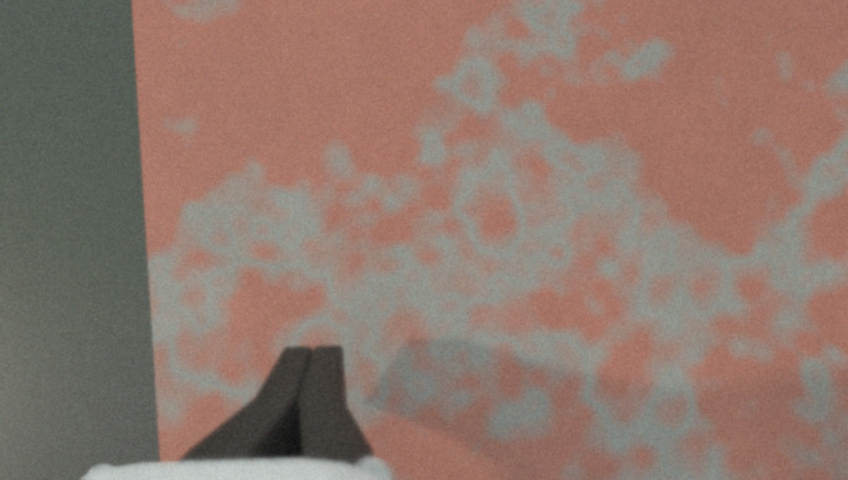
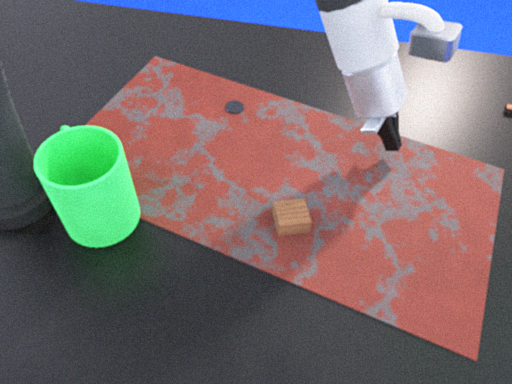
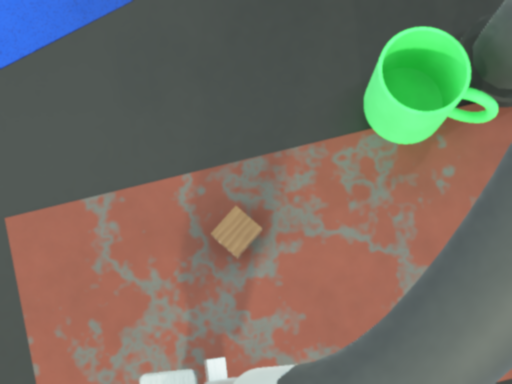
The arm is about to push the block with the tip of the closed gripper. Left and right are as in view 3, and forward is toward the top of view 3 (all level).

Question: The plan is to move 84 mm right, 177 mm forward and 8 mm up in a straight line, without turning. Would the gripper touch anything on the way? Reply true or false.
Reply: false
